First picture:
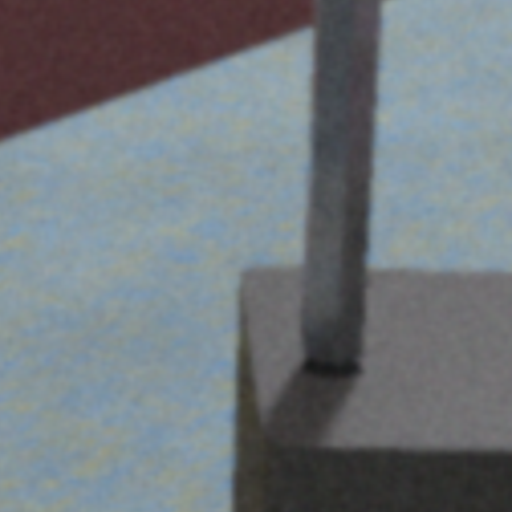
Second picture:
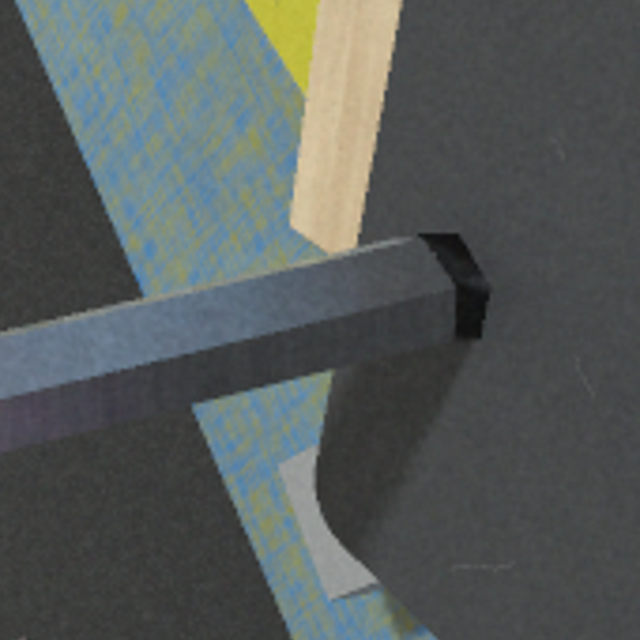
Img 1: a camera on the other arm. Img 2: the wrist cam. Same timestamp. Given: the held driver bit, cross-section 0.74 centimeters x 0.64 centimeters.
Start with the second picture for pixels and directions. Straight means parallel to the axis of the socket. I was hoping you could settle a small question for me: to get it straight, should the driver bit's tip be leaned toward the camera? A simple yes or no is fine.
No
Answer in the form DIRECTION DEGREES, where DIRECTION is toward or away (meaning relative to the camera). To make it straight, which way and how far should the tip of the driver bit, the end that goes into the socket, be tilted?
away 5
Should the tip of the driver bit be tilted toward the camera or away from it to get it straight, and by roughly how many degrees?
Away from the camera, 5°
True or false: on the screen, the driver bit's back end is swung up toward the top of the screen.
False
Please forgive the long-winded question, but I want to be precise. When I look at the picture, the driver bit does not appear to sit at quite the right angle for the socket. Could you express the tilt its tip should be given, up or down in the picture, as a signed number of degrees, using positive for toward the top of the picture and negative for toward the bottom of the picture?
-6°
